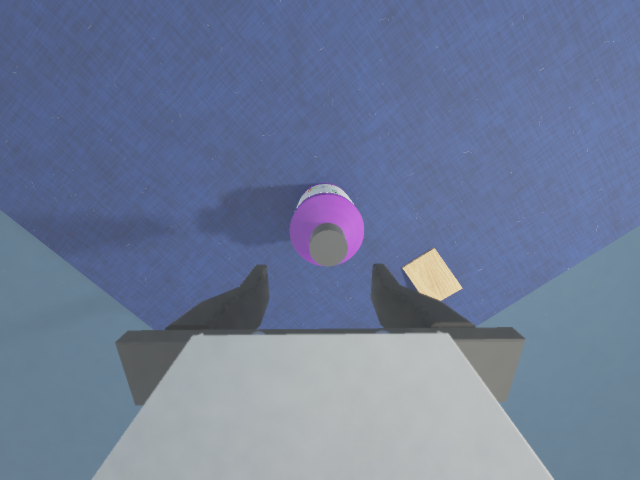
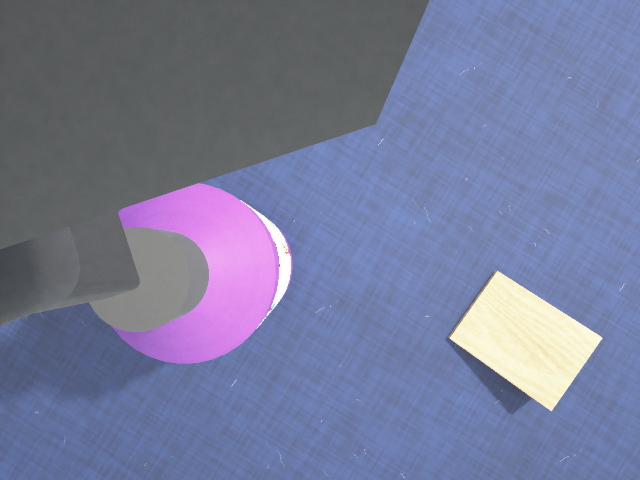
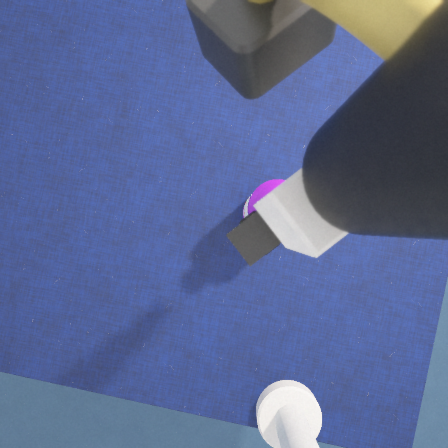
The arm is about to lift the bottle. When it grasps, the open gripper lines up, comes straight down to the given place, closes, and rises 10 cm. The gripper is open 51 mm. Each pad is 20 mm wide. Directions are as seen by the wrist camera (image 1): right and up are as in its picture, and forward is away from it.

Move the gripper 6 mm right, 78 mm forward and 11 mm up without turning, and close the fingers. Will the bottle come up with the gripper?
Yes
